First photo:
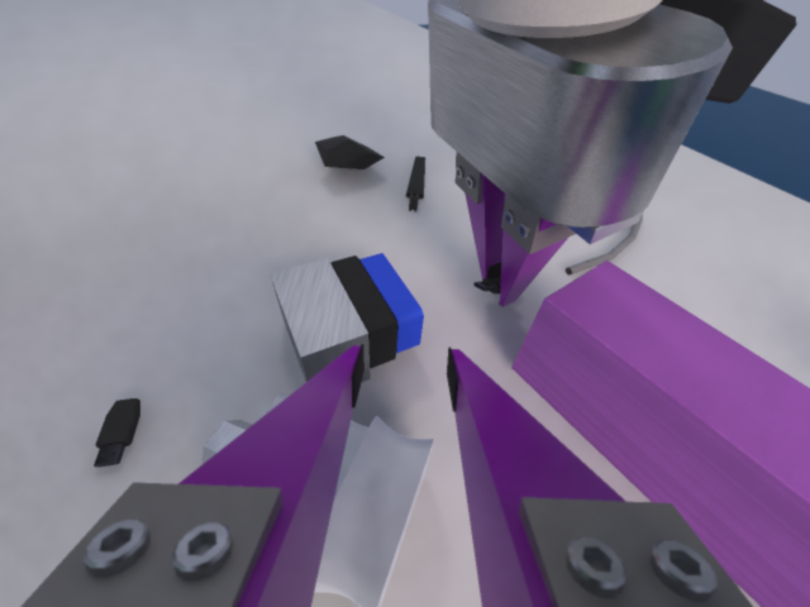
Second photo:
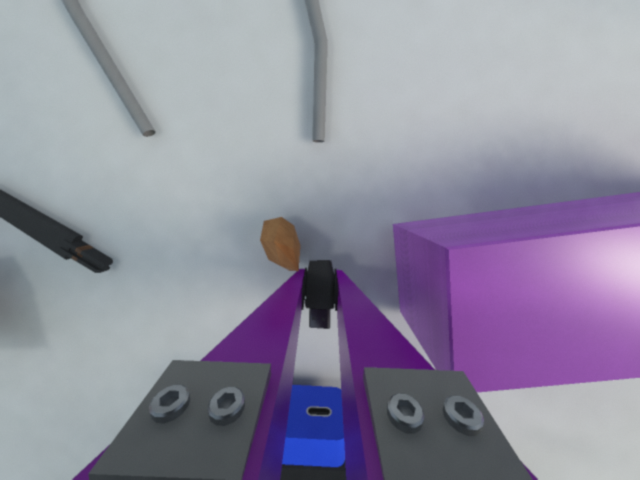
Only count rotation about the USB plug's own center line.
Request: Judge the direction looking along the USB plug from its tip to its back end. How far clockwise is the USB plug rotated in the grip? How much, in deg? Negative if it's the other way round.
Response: -20

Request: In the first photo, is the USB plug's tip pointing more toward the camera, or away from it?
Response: toward

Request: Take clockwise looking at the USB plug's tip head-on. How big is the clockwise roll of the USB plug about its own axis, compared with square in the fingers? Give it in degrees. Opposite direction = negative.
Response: -20

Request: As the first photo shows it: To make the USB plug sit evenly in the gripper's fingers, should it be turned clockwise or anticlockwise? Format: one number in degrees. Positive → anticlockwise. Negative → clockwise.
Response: -20

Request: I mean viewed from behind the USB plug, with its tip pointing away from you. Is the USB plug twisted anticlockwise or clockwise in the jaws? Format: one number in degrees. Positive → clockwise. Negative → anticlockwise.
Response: 20
